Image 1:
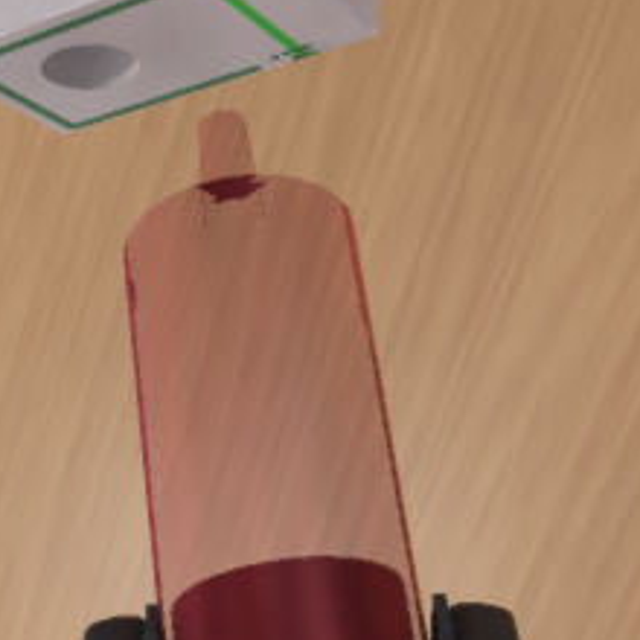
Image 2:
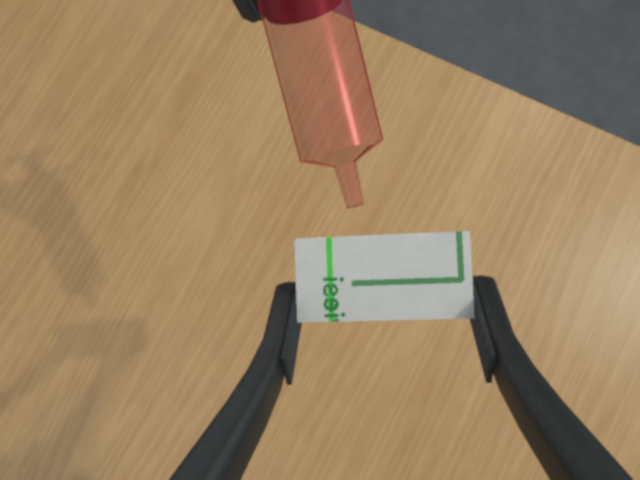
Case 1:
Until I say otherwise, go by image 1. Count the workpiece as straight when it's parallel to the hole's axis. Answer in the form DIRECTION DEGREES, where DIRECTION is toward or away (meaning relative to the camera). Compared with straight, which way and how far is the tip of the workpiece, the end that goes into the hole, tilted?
away 15
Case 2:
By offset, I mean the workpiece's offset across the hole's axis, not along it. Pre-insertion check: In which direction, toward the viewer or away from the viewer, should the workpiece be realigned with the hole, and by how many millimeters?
Away from the viewer, 4 mm
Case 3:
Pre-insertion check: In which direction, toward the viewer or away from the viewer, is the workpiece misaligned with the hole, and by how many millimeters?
Toward the viewer, 4 mm
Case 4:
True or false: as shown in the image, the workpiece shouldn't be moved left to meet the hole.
False
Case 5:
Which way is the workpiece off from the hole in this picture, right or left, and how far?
Right, 12 mm
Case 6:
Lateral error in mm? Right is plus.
12 mm
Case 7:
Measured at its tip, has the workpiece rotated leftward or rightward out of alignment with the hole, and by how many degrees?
Leftward, 4°
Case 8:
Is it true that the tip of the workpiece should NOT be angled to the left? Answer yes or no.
yes
